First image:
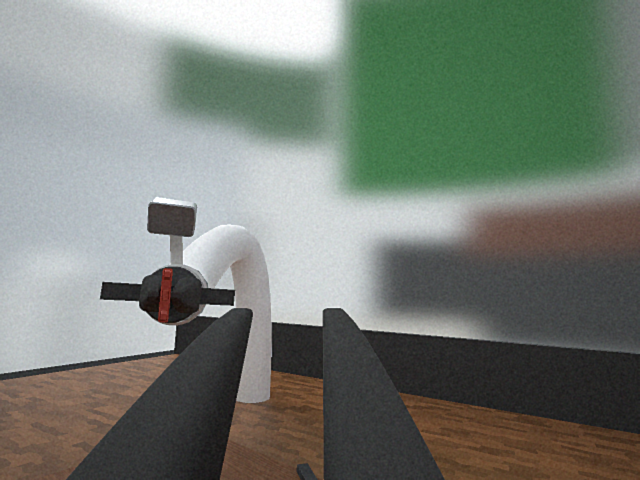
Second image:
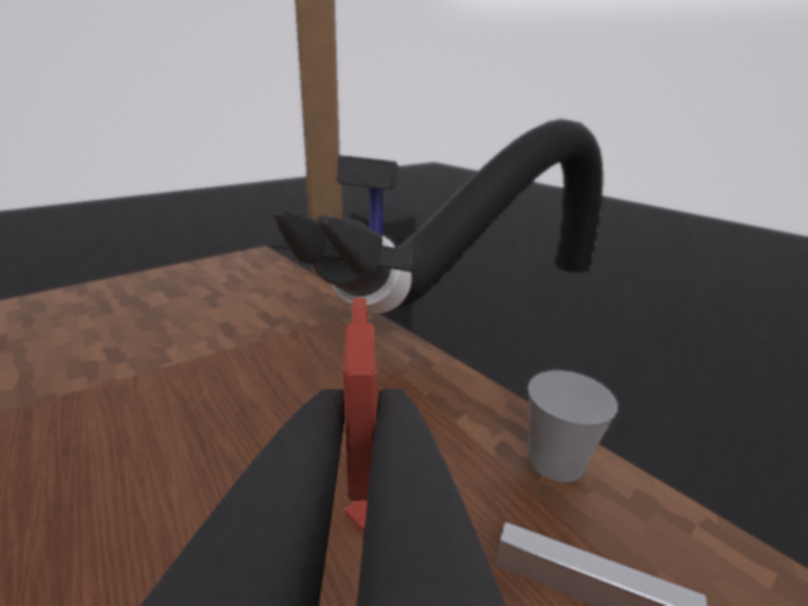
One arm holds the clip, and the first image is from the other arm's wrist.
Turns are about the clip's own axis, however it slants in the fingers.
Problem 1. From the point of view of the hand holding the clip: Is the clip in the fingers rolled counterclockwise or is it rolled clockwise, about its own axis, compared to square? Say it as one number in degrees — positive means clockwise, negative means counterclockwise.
2
